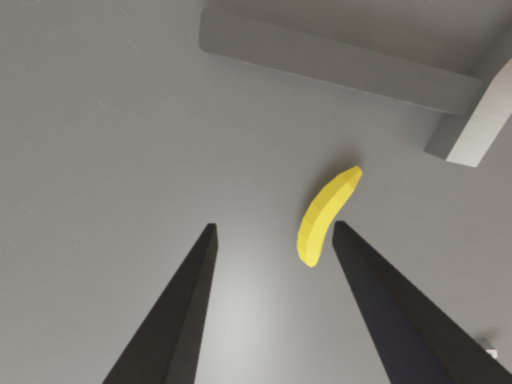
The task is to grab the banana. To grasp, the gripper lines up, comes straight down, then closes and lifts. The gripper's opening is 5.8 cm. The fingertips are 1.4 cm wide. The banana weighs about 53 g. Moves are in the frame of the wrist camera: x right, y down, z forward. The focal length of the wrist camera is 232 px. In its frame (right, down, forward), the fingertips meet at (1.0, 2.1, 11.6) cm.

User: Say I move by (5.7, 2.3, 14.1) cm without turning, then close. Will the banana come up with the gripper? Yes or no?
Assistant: Yes

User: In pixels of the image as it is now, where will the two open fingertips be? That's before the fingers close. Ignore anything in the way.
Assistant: (289, 231) and (341, 230)

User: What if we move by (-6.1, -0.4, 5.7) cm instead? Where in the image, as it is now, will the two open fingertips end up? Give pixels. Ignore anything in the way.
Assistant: (148, 215) and (225, 213)

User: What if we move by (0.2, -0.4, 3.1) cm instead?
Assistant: (228, 219) and (319, 217)

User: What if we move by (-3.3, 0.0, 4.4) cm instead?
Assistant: (179, 222) and (263, 220)
